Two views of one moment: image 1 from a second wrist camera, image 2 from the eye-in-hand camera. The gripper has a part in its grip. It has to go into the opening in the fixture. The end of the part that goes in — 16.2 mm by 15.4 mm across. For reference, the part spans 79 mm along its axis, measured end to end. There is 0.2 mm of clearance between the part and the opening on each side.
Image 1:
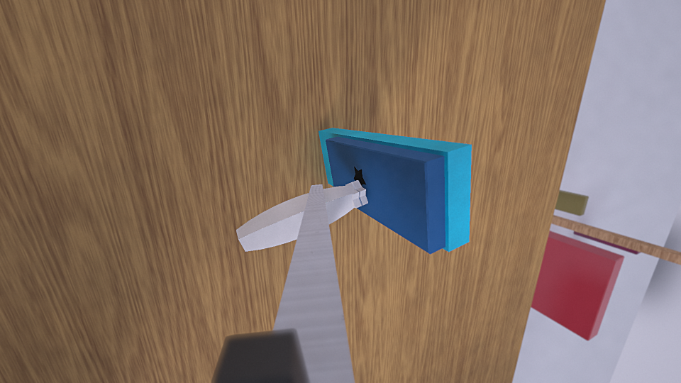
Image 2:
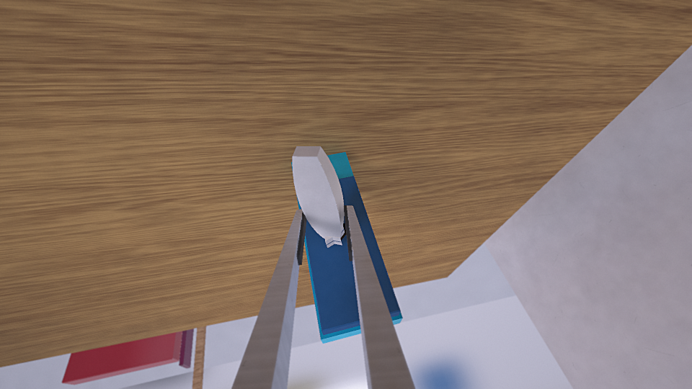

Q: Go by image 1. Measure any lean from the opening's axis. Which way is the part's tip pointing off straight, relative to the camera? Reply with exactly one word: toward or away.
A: toward

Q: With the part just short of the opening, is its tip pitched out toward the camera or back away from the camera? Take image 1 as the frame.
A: Out toward the camera
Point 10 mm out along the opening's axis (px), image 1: [345, 182]
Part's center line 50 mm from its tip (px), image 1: [288, 221]
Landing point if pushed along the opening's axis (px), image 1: [366, 190]

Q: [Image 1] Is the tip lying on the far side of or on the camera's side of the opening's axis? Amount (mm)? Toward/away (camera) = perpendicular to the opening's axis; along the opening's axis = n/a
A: Camera's side, 3.5 mm

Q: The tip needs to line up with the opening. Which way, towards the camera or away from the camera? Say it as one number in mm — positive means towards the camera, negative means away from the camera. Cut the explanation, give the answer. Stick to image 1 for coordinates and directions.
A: -3.5

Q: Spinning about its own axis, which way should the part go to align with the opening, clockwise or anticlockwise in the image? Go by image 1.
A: It should go anticlockwise.
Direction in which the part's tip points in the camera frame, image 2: [0.14, 0.63, 0.77]
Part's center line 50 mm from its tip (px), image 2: [319, 191]

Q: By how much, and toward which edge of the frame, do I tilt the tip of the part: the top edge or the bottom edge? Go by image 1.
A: 3° toward the bottom edge

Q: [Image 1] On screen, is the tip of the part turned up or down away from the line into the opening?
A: up
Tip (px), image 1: [362, 192]
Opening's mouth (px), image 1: [359, 177]
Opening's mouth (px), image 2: [342, 229]
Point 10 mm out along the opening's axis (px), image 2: [341, 222]
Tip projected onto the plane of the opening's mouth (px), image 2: [334, 240]
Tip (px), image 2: [333, 238]
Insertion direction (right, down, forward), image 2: [0.03, 0.59, 0.80]

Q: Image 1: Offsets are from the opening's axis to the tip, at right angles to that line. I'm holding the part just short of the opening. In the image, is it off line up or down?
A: down

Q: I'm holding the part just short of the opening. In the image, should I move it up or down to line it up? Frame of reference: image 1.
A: up

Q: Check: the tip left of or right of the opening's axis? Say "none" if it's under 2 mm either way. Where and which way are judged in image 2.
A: Left

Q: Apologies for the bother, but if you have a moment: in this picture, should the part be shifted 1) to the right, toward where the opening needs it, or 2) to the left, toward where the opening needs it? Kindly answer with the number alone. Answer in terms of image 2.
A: 1
